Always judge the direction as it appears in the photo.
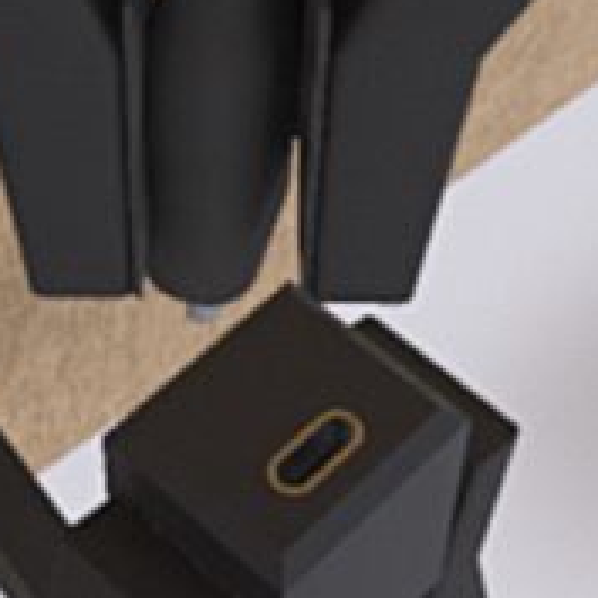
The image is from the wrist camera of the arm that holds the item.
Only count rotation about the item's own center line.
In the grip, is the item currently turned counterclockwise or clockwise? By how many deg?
Clockwise, 17°
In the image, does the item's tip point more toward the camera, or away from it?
Away
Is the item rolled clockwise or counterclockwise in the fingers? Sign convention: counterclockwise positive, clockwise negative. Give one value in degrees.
-17
